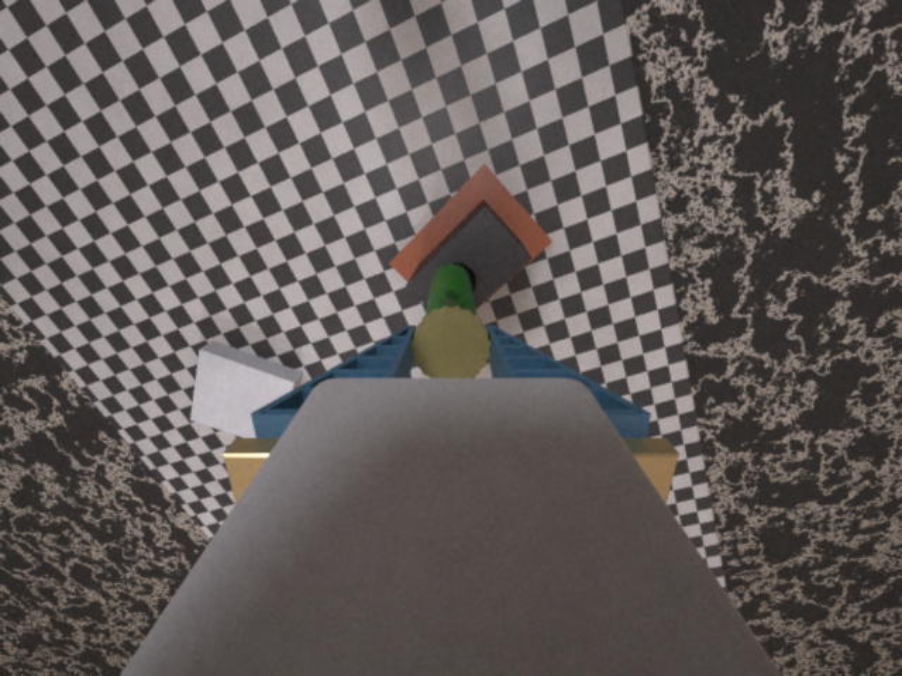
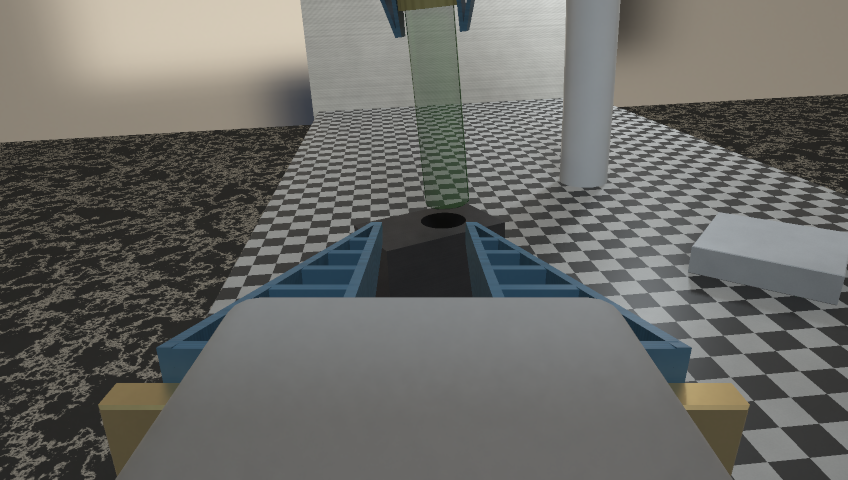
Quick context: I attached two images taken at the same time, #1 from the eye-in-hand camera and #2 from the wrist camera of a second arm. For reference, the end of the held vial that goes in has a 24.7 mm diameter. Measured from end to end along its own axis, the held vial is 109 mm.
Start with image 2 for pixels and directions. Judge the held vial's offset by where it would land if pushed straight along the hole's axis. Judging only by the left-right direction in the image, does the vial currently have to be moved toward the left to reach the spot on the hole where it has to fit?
Yes

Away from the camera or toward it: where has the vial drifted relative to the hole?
Toward it

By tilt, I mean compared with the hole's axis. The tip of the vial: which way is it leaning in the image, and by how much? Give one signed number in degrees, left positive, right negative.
-4°
